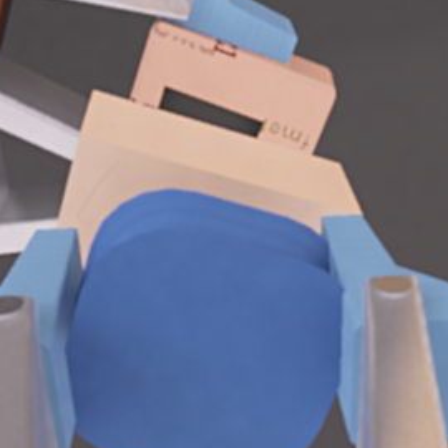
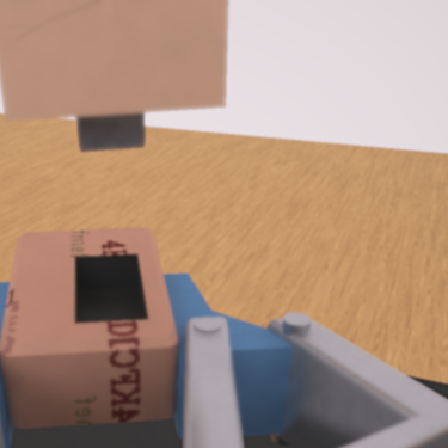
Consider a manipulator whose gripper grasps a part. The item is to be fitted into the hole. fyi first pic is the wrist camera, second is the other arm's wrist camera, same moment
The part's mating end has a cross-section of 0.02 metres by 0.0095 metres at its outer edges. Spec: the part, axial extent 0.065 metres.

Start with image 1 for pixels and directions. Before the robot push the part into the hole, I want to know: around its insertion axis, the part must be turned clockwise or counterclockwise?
Clockwise
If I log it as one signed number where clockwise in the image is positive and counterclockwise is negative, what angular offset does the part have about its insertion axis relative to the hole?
-2°
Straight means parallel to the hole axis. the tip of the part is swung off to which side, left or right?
left
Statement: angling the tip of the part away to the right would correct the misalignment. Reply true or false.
true
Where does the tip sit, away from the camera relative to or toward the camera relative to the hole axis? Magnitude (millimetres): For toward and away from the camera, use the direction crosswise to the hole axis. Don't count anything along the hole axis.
0.9 mm away
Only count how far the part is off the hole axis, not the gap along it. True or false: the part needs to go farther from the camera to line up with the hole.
False
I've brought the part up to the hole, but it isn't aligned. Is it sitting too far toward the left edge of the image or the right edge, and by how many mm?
The right edge, 0.7 mm
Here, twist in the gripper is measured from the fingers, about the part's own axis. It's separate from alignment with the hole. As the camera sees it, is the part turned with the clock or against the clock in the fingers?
with
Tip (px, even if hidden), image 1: (198,178)
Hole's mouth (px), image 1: (205,129)
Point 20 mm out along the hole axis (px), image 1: (199,160)
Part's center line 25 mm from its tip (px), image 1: (201,233)
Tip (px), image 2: (108,134)
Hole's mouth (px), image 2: (108,285)
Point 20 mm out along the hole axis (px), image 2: (104,181)
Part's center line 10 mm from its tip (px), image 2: (103,67)
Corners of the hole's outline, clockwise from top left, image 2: (74,256), (137,253), (148,319), (74,323)
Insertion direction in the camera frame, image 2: [0.01, 0.83, 0.56]
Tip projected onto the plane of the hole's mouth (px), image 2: (113,282)
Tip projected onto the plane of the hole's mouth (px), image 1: (208,133)
